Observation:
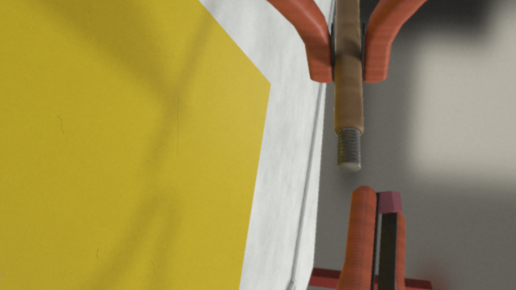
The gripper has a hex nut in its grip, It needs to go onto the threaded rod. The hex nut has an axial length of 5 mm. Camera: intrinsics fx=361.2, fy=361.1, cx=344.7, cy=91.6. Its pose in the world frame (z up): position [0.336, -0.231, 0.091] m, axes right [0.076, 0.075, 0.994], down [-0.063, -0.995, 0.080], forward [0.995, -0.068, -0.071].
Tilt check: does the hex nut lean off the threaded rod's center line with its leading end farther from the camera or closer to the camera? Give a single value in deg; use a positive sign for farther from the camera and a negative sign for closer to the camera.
-14

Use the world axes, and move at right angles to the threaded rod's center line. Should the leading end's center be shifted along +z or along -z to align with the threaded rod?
-z

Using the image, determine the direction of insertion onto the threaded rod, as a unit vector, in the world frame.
[0.62, 0.78, -0.11]

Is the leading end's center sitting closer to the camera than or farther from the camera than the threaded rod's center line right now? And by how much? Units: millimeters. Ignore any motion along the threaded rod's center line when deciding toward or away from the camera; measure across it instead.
farther, 14.5 mm

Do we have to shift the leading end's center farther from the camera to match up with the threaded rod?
no

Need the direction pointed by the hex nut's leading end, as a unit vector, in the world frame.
[0.41, 0.89, -0.19]

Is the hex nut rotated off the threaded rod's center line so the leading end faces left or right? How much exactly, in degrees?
left, 4°

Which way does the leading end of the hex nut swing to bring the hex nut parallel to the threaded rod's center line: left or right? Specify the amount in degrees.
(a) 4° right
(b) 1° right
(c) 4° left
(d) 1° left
a

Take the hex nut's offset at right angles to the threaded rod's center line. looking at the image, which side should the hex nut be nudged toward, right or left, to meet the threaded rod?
left
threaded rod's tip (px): (349, 168)
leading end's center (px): (379, 193)
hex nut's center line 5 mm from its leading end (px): (382, 212)
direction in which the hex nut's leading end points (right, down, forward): [-0.09, -0.93, 0.36]
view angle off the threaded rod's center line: 67°
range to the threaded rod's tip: 9.1 cm
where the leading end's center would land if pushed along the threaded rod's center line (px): (379, 188)
